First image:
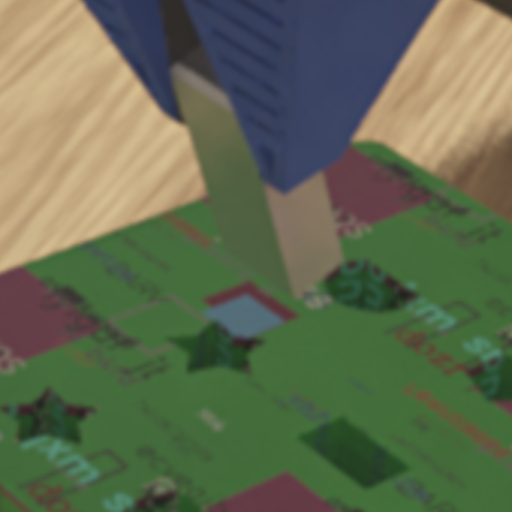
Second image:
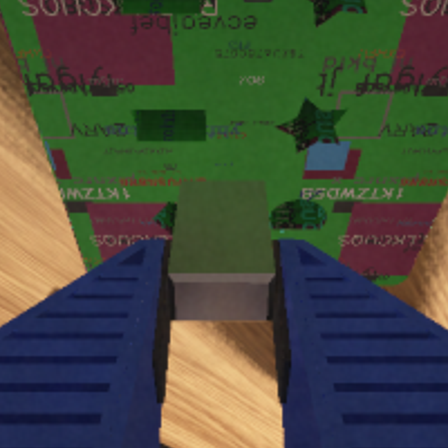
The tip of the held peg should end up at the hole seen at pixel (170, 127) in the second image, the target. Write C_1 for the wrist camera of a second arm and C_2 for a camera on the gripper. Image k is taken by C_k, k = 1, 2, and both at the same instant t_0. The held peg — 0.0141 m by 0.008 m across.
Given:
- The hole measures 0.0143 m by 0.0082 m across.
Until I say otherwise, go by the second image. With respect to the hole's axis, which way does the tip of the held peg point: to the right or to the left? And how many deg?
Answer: Right, 2°

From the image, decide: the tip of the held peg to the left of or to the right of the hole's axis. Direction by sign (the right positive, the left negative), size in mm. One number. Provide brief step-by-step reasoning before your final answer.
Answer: Tip at [222, 199], hole at [170, 127]
Gap along the axis ≈ 24.6 mm
Pushed straight in, it lands at [222, 103]
Its miss has a component of 51.3 px to the right
Scale that way ≈ 5.05 px/mm
Offset = 51.3 / 5.05 = 10.2 mm
=> +10.2

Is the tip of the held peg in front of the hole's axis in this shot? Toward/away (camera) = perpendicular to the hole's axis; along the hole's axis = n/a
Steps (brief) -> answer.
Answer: The second image: tip at [222, 199], hole at [170, 127]
The first image: tip at [284, 260], hole at [353, 450]
Let g be the gap along the axis, d the offset away from the second image's camera, and s the offset to the right in the second image
s ≈ 10.2 mm
In the second image it looks 11.2 mm out along the axis: 0.67 g + 0.74 d - 0.04 s = 11.2
In the first image it looks -11.6 mm across the axis (right is positive): 0.74 d - 0.67 s = -11.6
Solving: g = 24.4 mm, d = -6.4 mm
=> Yes

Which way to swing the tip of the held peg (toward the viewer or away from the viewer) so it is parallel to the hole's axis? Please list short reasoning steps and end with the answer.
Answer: If it were straight, the held peg would be seen about 48° from end-on
It's seen about 27° from end-on
Its tail end leans 48 - 27 = 21° toward the viewer, so its tip points away from the viewer
=> Toward
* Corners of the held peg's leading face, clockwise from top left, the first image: [234, 253], [271, 222], [334, 267], [297, 298]
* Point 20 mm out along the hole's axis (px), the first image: [370, 316]
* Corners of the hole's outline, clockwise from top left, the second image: [132, 110], [205, 110], [206, 142], [137, 142]
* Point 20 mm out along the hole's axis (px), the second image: [165, 202]
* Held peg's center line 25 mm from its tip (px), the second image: [221, 282]
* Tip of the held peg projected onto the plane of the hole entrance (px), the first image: [268, 426]

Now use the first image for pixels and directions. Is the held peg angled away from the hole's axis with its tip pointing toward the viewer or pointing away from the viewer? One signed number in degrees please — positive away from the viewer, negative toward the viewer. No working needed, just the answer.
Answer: +15

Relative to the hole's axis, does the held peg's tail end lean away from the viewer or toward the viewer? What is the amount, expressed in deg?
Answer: Toward, 15°
